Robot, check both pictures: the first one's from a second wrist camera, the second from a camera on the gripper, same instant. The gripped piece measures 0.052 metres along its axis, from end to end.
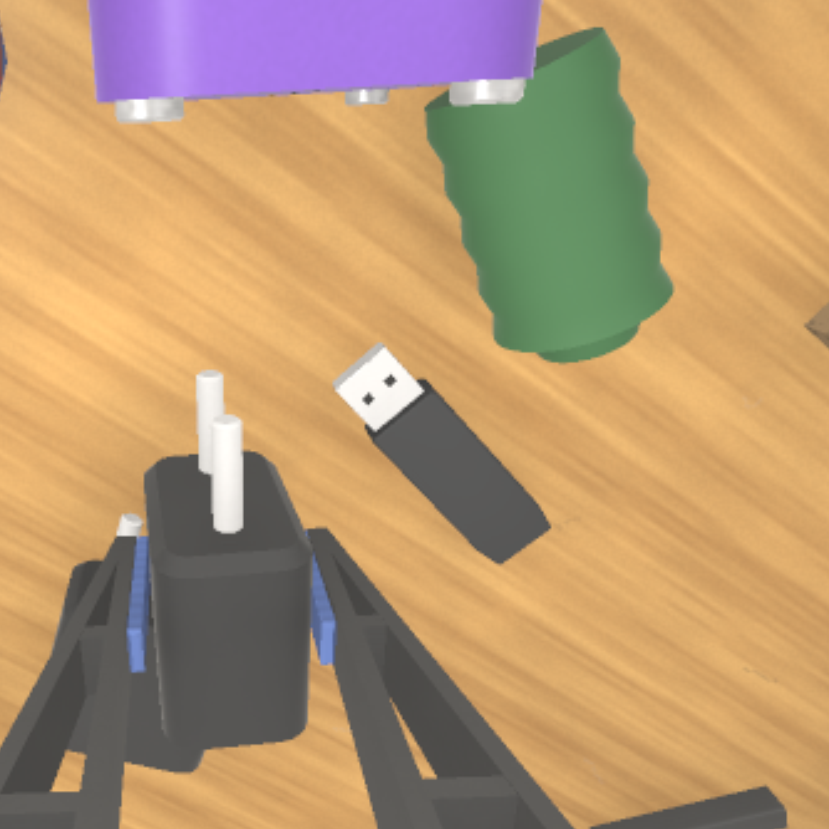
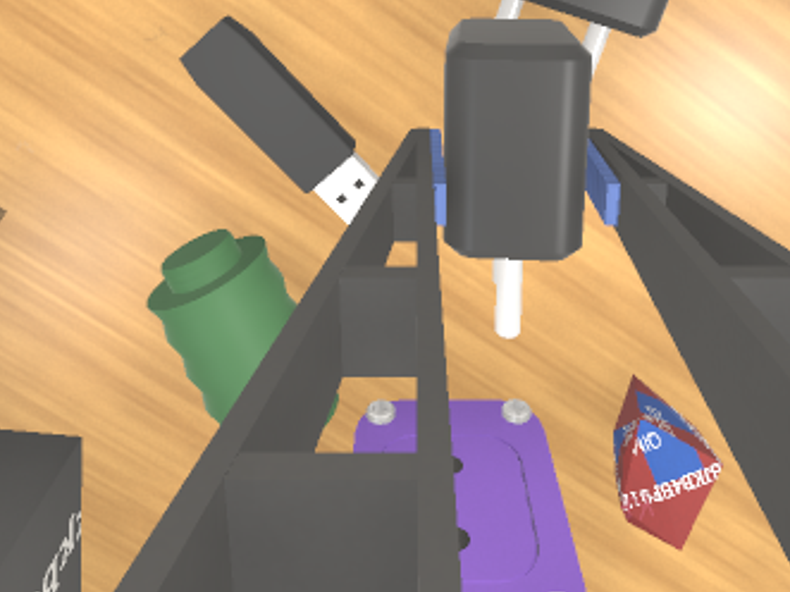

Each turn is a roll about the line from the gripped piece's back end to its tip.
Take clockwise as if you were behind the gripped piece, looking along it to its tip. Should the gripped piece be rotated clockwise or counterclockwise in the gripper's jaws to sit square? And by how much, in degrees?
counterclockwise, 5°
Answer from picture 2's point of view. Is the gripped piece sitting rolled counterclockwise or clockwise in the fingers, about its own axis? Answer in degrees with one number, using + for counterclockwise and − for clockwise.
-5
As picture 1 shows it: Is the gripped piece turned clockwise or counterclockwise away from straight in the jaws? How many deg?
counterclockwise, 5°
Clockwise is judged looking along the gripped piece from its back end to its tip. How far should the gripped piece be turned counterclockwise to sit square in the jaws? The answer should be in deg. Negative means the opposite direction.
5
